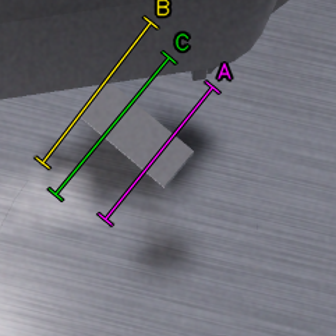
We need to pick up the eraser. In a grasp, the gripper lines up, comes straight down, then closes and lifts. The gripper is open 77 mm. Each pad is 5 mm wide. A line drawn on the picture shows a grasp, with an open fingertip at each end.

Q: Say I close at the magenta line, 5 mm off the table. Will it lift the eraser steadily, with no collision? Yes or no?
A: Yes
